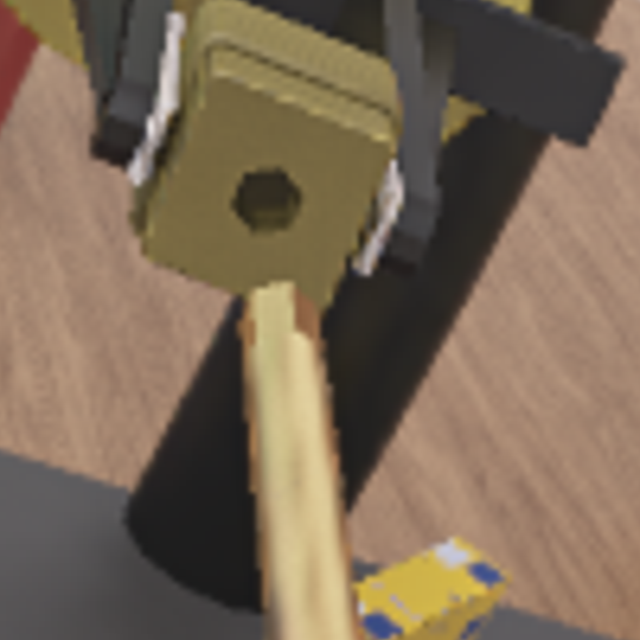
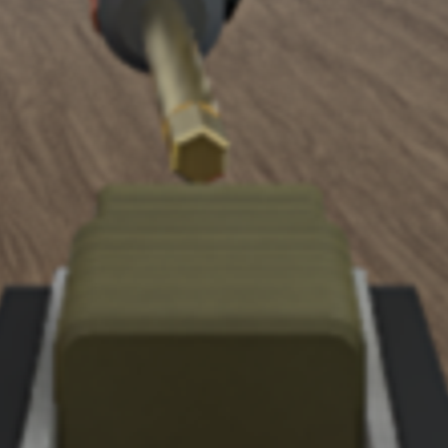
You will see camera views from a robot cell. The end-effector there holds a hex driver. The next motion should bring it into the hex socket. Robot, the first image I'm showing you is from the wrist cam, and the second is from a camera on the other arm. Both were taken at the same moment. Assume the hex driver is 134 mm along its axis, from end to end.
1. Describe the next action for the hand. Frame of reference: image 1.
Tilt the hex driver's rear end 8° toward the camera, pivoting on its tip. Twist it 6° clockwise, as seen from its rear end. Shift the hex driver 0.6 mm left and 1.1 mm toward the camera. Then push it straight in.

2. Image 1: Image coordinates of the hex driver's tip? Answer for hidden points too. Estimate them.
x=278, y=313

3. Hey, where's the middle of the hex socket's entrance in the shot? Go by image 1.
x=267, y=201

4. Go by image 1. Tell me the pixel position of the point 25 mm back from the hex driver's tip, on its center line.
x=294, y=458

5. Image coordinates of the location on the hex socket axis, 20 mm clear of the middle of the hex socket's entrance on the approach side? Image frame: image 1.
x=269, y=266

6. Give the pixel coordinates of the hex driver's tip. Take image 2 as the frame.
x=200, y=158

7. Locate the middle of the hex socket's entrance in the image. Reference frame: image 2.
x=209, y=286

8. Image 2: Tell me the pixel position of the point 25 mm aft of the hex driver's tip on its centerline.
x=184, y=97

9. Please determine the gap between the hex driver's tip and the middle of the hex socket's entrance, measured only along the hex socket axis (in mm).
29.6 mm

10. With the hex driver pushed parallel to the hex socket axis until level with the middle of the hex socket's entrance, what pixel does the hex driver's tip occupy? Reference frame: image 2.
x=198, y=294

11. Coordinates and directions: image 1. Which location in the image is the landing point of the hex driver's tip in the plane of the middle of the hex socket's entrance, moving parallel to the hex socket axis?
x=273, y=212
